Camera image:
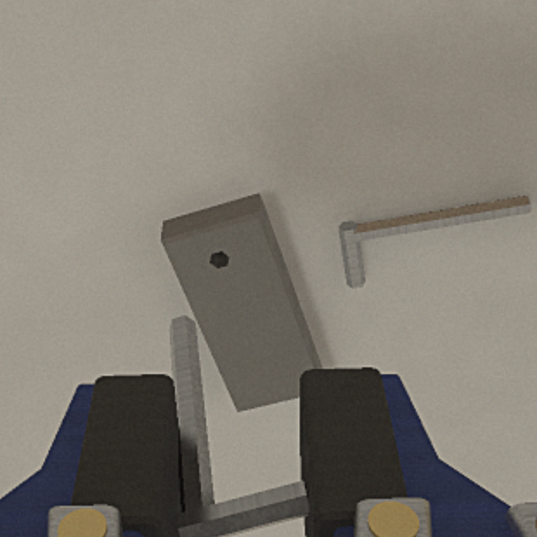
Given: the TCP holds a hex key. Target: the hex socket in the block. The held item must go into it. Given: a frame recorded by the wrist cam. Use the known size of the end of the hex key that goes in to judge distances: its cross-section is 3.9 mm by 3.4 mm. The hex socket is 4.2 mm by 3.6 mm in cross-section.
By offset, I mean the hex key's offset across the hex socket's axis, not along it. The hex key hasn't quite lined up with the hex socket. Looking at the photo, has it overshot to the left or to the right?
It has overshot to the left.

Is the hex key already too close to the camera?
Yes

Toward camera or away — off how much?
18 mm toward the camera.

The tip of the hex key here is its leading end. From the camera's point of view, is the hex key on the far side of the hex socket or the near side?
The near side

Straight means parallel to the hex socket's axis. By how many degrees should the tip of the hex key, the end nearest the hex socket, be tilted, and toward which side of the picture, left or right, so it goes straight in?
6° to the right

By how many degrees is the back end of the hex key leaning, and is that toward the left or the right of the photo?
6°, toward the right.

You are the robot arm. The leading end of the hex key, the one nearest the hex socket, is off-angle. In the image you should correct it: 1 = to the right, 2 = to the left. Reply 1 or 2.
1
